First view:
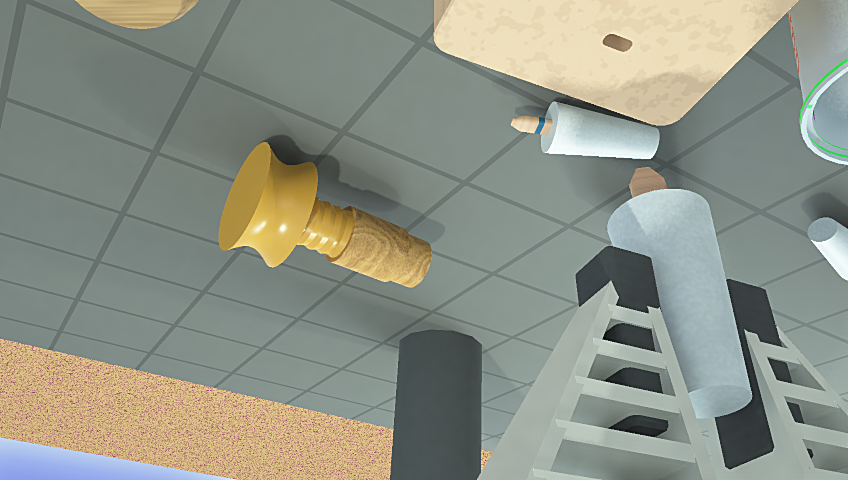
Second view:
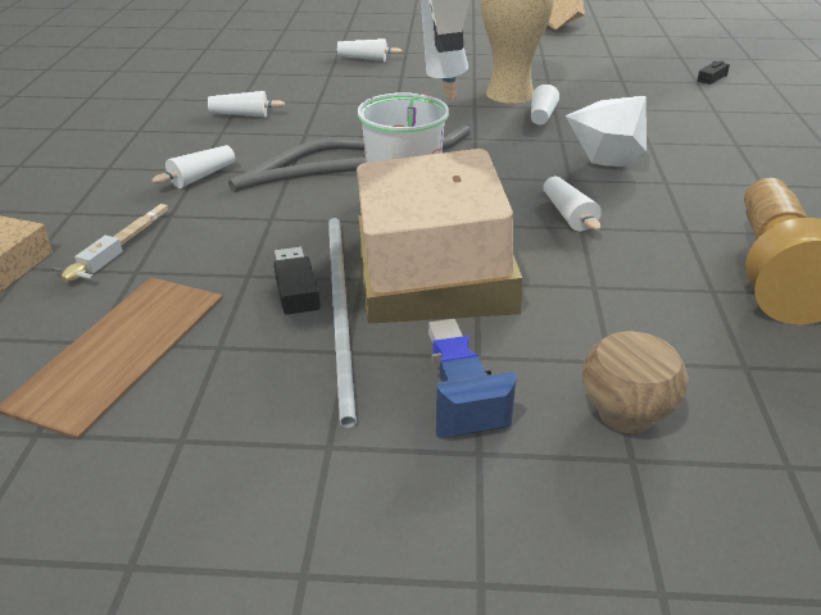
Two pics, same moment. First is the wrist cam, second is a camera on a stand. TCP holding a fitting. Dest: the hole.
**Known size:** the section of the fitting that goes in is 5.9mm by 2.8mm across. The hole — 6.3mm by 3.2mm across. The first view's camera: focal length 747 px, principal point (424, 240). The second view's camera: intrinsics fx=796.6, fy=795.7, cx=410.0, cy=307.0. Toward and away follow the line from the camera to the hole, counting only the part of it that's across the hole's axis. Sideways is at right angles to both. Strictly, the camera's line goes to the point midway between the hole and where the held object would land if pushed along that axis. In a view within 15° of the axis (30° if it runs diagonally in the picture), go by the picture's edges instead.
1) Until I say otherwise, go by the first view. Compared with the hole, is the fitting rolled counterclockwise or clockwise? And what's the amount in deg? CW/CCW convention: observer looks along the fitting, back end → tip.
Counterclockwise, 32 degrees

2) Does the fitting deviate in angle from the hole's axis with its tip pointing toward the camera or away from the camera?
Away

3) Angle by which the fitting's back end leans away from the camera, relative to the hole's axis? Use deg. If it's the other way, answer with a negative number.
-4

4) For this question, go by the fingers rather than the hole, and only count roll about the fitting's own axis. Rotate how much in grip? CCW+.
-32°

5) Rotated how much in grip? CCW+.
+32°

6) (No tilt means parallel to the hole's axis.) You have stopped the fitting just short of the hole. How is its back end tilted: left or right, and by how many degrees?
Right, 4°

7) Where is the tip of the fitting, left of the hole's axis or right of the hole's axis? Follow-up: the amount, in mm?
0.0 mm
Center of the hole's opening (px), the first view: (617, 42)
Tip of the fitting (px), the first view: (642, 169)
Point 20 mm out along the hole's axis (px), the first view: (631, 113)
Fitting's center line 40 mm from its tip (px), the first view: (702, 367)
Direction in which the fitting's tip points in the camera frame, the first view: [-0.02, -0.76, 0.64]
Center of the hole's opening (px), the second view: (456, 179)
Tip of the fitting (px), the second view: (452, 100)
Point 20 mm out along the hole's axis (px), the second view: (454, 133)
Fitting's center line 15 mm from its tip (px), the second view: (446, 62)
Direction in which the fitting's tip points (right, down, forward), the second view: [0.18, 0.79, 0.59]
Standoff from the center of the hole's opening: 33.9 mm
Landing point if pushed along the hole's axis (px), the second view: (456, 179)
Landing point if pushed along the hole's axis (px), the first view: (617, 42)

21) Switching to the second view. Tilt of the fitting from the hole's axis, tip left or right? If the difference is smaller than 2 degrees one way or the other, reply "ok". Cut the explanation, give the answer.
Right
